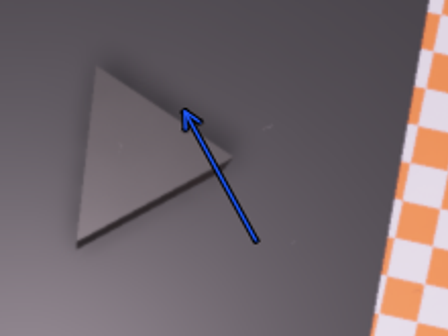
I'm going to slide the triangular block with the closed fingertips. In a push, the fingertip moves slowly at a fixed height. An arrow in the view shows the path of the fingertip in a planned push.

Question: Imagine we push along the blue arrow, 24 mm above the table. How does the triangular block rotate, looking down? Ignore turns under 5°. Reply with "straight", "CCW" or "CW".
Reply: CCW
